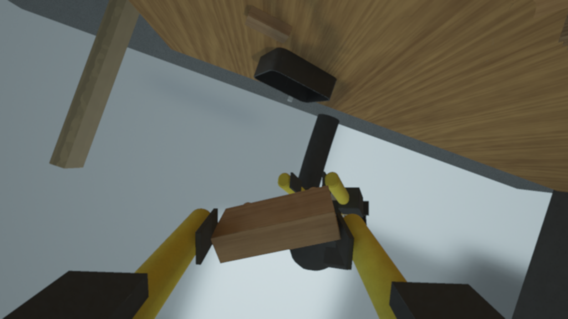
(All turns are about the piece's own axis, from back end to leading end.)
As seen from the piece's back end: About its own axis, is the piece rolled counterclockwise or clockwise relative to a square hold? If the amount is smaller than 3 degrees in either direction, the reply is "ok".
counterclockwise
